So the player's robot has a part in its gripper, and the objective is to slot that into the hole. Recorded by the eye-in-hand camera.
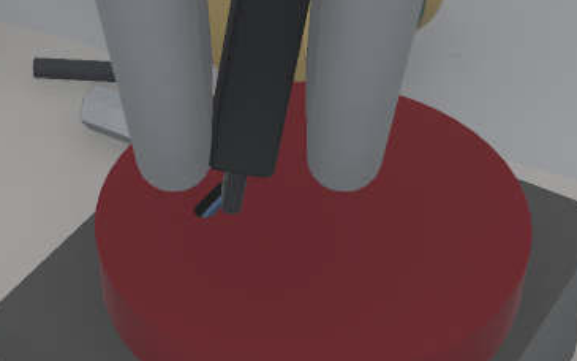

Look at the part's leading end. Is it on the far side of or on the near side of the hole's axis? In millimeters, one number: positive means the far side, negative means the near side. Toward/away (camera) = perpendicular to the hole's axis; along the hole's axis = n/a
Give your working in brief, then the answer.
Leading end at (230, 201), hole at (216, 199)
Gap along the axis ≈ 9.5 mm
Pushed straight in, it lands at (231, 254)
Its miss has a component of 55.4 px to the near side
Scale that way ≈ 4.85 px/mm
Offset = 55.4 / 4.85 = 11.4 mm
Final answer: -11.4
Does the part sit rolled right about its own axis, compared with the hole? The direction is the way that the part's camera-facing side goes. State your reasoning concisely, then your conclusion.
Across its leading end, its midline runs from (221, 199) to (240, 202)
Matched to the hole, that would run from (222, 197) to (238, 204)
So it's rolled about 32° right
Final answer: yes
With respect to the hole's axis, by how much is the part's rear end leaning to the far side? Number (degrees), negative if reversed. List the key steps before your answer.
If it were straight, the part would be seen about 49° from end-on
It's seen about 64° from end-on
Its rear end leans 64 - 49 = 15° to the far side, so its leading end points to the near side
Final answer: 15
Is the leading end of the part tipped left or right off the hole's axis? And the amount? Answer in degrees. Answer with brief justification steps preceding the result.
Leading end at (230, 201)
20 mm back along its center line: (258, 55)
If it were straight, that would be at (227, 73)
The difference has a component of 31.8 px right
At about 8.27 px/mm, that's 31.8 / 8.27 = 3.8 mm
Its rear end leans asin(3.8 / 20) = 11° that way, so its leading end points left
Final answer: left, 11 deg
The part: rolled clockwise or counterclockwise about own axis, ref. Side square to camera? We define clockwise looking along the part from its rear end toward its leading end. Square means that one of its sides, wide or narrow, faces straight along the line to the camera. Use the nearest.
counterclockwise
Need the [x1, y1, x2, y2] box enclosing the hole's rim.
[194, 180, 237, 217]
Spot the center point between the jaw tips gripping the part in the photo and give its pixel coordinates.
(259, 115)
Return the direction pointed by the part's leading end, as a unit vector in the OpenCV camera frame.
[-0.18, 0.83, 0.53]
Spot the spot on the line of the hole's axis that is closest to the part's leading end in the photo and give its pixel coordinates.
(214, 146)
